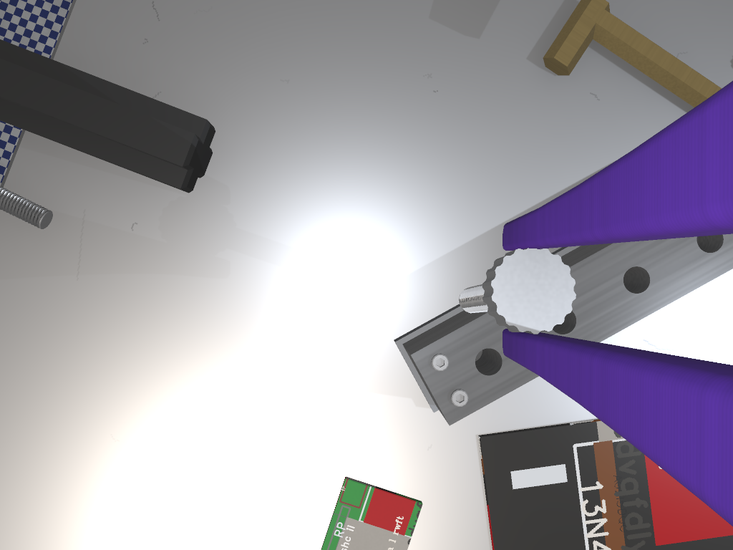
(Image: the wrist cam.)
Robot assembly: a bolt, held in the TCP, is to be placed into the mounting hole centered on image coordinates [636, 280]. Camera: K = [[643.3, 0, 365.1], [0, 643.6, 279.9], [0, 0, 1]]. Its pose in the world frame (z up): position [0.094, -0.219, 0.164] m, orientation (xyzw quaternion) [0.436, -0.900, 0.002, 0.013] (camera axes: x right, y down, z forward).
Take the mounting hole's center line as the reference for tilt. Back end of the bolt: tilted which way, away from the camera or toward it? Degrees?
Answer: Away from the camera, 4°
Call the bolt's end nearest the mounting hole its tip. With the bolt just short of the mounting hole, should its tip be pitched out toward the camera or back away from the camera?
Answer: Back away from the camera
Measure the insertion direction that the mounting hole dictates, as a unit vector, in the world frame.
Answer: [0.00, 0.00, -1.00]
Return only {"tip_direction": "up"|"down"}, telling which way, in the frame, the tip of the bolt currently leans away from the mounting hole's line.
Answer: {"tip_direction": "down"}
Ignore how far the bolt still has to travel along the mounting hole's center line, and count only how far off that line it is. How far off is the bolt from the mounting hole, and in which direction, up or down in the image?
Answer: 7.4 mm down
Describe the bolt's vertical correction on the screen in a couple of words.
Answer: Move it up
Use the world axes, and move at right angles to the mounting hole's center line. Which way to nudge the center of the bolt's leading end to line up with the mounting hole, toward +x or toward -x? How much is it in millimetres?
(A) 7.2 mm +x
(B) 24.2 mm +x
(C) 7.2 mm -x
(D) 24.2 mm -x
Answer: D
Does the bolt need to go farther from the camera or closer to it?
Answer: Farther from the camera, by 44.2 mm.
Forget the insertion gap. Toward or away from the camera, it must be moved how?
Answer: Away from the camera
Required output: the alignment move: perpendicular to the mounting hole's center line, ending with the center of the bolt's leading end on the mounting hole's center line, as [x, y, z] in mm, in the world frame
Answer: [-24.2, -37.7, 0.0]
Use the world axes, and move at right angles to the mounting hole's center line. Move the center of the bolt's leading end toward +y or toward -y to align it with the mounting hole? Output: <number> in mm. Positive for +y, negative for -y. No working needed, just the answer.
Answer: -37.7
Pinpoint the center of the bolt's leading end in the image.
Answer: (471, 300)
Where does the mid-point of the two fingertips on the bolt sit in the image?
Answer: (511, 289)
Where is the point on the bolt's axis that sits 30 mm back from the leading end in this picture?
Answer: (514, 293)
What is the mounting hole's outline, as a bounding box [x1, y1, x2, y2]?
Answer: [623, 266, 650, 293]
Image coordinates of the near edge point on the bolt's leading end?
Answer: (458, 299)
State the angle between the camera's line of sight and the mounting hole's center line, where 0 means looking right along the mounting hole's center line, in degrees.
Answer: 24°
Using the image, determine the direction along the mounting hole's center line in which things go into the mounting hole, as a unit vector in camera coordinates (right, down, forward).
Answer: [-0.03, -0.01, 1.00]
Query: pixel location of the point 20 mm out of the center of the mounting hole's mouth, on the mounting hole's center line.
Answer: (677, 280)
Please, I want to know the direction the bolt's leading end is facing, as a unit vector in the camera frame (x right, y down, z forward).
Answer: [-0.10, 0.07, 0.99]
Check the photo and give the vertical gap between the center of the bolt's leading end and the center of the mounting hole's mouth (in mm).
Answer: 15.7 mm
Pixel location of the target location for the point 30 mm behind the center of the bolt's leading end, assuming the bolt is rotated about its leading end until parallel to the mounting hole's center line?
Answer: (503, 306)
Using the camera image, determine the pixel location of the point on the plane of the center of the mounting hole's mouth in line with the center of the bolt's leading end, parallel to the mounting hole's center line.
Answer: (459, 297)
